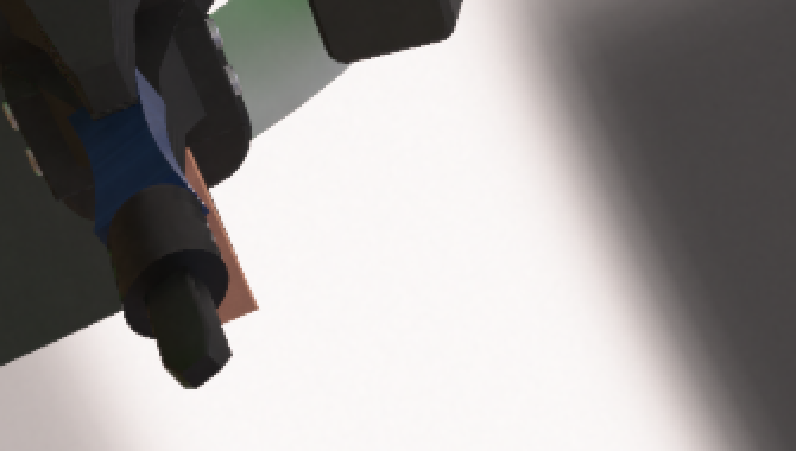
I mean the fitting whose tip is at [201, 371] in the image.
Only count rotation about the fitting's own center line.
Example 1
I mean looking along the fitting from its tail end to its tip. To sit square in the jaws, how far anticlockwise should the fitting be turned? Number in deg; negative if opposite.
16
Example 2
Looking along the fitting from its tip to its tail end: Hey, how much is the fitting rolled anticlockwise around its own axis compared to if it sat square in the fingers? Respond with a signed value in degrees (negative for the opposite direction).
16
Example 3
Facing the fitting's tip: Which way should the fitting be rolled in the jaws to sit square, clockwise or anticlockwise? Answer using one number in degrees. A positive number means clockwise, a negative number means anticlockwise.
16
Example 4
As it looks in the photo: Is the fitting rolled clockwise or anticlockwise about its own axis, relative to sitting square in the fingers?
Anticlockwise
